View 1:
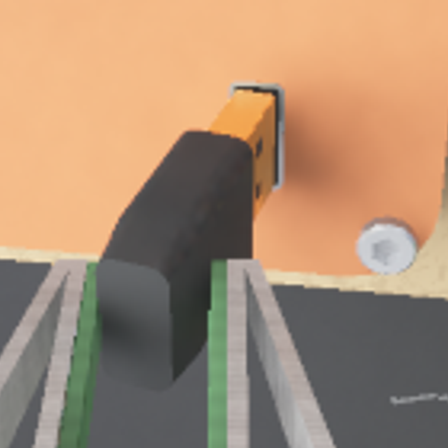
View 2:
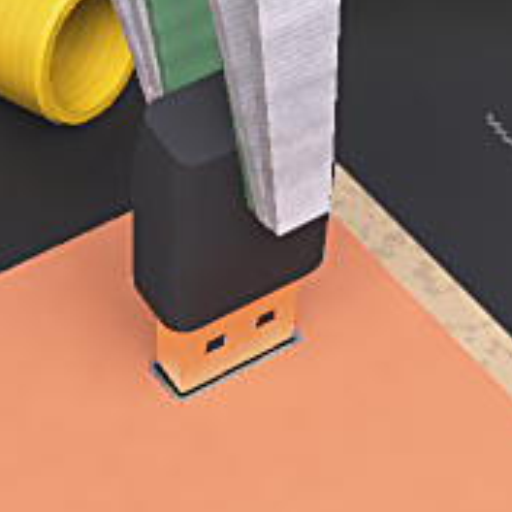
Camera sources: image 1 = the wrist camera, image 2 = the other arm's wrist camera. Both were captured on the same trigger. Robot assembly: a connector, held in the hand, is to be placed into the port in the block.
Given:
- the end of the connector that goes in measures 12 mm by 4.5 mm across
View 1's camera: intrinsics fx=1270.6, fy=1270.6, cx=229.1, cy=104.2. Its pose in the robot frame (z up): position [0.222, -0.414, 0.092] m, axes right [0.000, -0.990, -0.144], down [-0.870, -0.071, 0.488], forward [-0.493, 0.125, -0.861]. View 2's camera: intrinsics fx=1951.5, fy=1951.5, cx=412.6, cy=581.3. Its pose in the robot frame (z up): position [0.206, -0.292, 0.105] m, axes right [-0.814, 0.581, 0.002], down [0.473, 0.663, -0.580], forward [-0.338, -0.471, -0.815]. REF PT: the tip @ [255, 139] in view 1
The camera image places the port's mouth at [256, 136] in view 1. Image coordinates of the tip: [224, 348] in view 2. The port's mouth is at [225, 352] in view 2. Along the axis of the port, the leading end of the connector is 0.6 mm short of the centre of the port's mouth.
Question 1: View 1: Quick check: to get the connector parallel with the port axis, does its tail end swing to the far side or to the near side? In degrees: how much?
2 deg to the near side

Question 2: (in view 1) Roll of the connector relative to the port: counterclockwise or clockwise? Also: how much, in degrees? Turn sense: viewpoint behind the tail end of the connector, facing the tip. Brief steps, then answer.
Across its tip, its midline runs from [236, 135] to [275, 142]
Matched to the port, that would run from [236, 135] to [275, 142]
So it's rolled about 0°
=> 0 deg

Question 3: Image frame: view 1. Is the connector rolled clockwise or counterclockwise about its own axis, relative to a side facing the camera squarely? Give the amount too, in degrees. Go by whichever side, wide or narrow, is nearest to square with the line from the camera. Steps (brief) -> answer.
Across its tip, its midline runs from [236, 135] to [275, 142]
Square to the camera, that would run from [238, 128] to [272, 150]
So it's rolled about 27° counterclockwise
=> 27 deg counterclockwise

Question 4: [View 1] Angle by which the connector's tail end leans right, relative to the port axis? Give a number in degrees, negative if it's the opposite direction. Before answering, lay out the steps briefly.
Tip at [255, 139]
30 mm back along its center line: [150, 302]
If it were straight, that would be at [212, 311]
The difference has a component of 63.4 px left
At about 11.16 px/mm, that's 63.4 / 11.16 = 5.7 mm
Its tail end leans asin(5.7 / 30) = 11° that way, so its tip points right
=> -11
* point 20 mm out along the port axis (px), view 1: [229, 242]
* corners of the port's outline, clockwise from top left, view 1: [233, 85], [279, 88], [277, 186], [233, 182]
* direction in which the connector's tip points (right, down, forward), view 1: [0.33, -0.47, 0.82]
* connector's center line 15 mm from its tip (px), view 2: [230, 250]
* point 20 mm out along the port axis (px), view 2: [206, 188]
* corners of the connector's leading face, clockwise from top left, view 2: [155, 358], [266, 302], [293, 337], [181, 395]
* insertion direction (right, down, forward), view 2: [0.00, 0.58, 0.81]
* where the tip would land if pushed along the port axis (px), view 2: [225, 352]
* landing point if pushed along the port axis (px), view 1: [256, 136]
